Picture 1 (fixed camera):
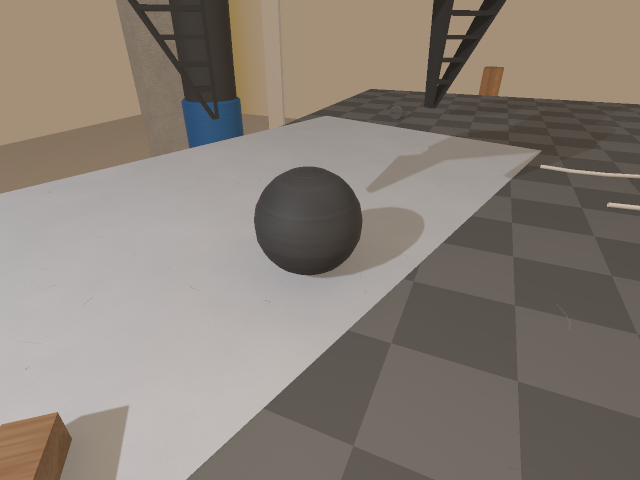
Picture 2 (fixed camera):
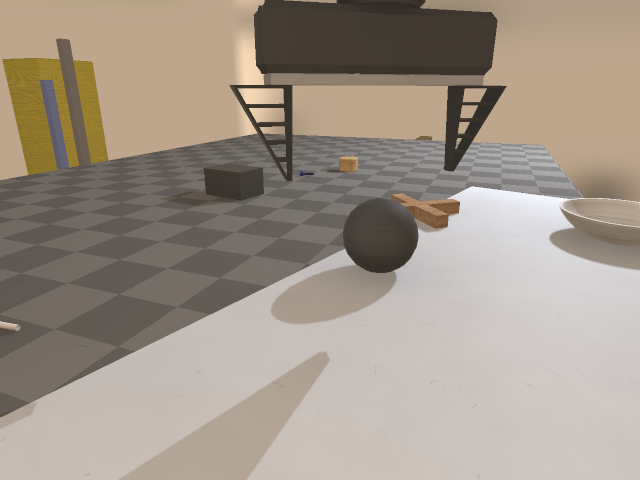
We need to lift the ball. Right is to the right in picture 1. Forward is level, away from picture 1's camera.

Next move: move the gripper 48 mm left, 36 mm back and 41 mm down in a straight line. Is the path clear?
No.
